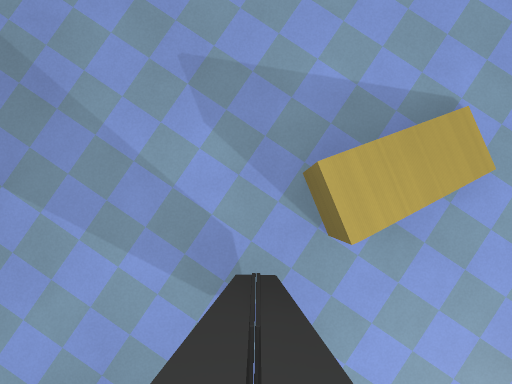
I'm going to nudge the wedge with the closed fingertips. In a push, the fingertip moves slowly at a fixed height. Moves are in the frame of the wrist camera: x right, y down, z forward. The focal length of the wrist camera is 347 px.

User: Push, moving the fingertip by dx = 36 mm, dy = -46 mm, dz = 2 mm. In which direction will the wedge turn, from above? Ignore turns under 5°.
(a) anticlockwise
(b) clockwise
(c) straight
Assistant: b

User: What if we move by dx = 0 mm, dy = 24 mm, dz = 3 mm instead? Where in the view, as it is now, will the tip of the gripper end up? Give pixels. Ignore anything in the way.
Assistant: (255, 364)

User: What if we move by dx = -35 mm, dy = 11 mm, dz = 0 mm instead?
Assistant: (150, 331)

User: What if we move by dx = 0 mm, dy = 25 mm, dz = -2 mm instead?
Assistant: (255, 373)
